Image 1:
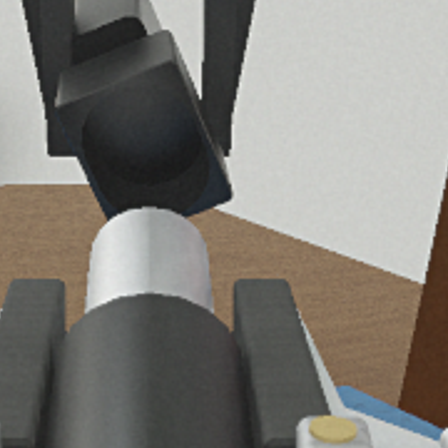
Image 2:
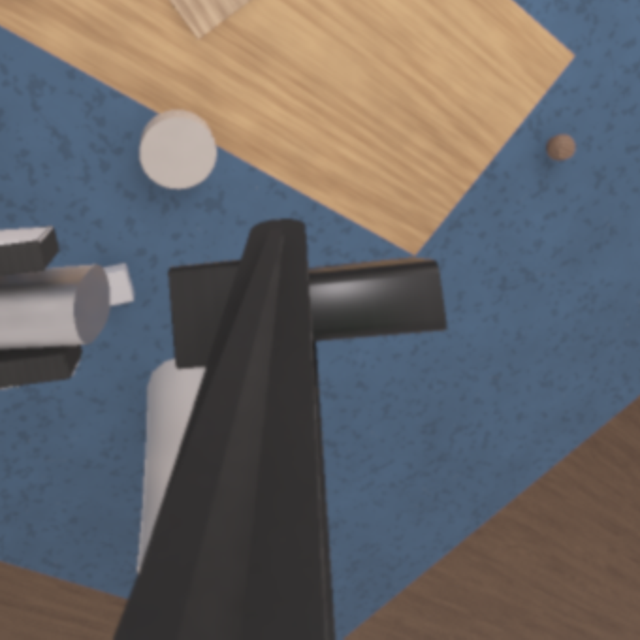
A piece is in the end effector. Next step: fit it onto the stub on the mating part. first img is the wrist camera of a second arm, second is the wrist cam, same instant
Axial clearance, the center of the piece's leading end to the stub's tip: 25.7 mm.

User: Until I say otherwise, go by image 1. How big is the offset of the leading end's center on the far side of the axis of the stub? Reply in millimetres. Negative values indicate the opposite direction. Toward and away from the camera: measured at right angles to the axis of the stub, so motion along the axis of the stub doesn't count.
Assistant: -8.0
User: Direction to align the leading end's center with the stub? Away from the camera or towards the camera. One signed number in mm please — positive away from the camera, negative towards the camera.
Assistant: 8.0
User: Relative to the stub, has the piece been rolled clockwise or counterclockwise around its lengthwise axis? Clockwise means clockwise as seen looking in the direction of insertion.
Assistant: clockwise
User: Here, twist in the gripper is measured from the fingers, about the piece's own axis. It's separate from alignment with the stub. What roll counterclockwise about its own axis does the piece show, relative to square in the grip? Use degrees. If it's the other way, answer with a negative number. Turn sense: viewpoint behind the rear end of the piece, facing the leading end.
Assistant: -23
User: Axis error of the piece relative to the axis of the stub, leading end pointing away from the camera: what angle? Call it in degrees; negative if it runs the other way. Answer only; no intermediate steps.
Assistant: 0
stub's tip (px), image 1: x=149, y=278
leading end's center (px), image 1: x=146, y=154
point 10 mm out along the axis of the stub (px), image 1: x=149, y=245
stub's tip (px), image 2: x=93, y=303
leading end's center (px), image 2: x=188, y=311
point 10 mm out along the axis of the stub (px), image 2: x=132, y=300
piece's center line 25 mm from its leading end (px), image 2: x=297, y=300
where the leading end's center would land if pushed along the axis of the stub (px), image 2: x=80, y=317
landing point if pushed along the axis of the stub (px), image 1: x=145, y=227
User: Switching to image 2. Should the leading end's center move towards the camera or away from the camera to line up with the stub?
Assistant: away
